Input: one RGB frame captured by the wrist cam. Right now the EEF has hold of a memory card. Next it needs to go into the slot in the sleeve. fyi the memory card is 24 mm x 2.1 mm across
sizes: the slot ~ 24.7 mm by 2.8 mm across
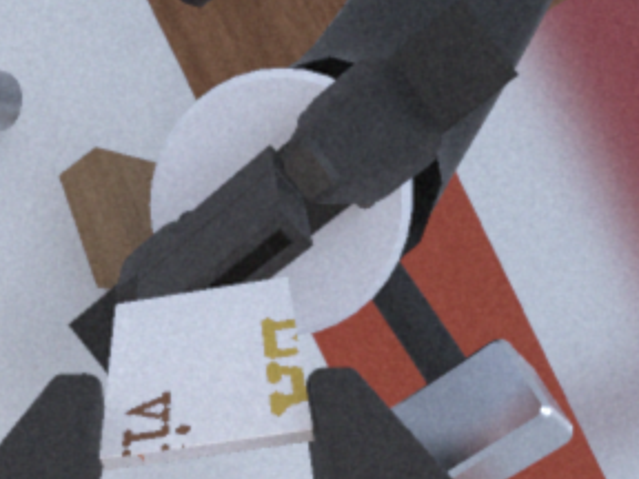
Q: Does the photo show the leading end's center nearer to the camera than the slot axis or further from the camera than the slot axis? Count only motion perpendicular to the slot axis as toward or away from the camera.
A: nearer

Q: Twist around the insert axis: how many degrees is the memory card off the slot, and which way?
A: 32°, clockwise

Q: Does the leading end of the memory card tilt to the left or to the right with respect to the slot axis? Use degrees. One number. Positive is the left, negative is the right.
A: 0

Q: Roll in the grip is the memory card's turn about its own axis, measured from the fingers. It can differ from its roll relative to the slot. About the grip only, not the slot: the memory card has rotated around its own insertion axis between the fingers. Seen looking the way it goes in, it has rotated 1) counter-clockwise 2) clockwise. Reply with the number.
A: 1

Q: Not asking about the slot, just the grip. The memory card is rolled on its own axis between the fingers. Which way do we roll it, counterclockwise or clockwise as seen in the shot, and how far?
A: Clockwise, 9°

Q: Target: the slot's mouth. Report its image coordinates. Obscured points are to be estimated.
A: (220, 289)

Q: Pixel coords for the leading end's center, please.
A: (202, 296)

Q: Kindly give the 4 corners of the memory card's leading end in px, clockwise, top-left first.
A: (116, 303), (287, 276), (289, 289), (119, 316)

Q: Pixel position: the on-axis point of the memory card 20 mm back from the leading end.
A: (204, 384)

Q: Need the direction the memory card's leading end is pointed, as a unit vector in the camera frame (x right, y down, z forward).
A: [-0.01, -0.64, 0.77]

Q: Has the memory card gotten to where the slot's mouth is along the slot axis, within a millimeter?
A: no

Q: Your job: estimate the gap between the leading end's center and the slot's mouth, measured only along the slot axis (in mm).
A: 7

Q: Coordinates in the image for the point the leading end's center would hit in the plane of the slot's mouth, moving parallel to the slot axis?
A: (201, 270)

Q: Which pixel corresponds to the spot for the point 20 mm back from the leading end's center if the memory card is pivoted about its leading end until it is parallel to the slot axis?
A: (204, 384)
